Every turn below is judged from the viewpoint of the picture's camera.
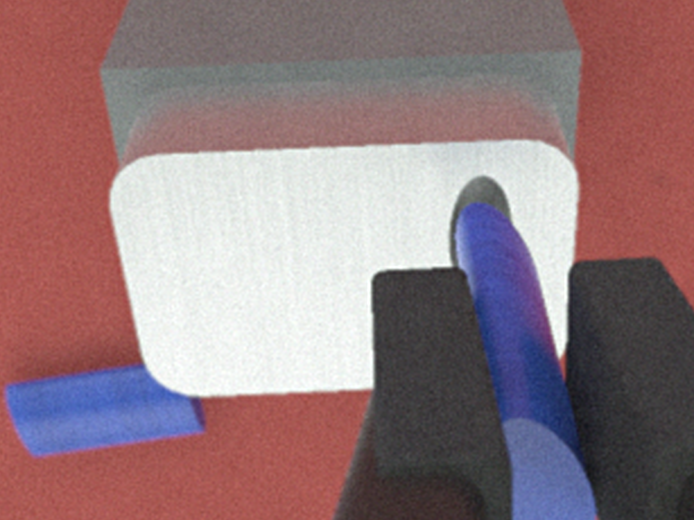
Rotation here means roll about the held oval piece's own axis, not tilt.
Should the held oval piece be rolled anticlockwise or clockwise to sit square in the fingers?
clockwise
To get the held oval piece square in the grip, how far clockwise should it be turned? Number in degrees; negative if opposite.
21
